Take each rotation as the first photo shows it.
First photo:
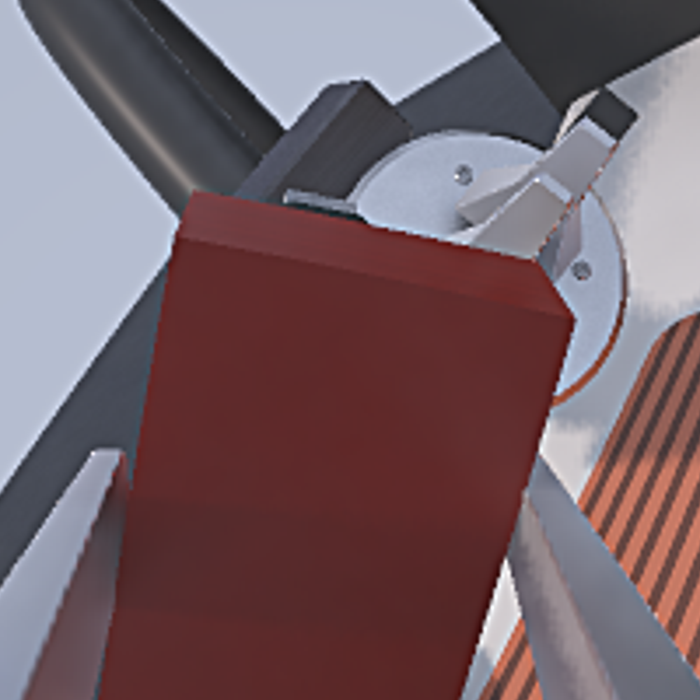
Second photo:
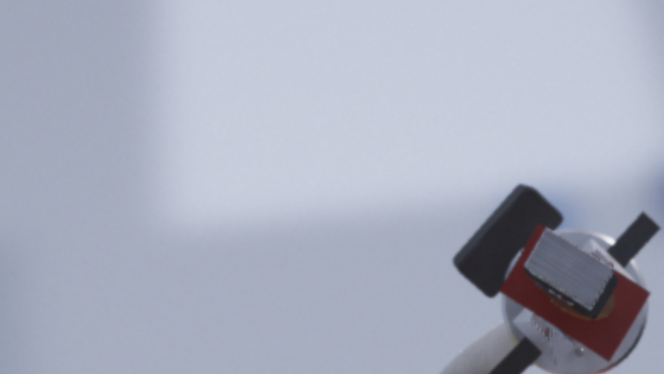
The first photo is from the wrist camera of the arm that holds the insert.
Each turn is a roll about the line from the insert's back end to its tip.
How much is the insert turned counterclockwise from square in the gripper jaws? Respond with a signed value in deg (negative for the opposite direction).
-12.5
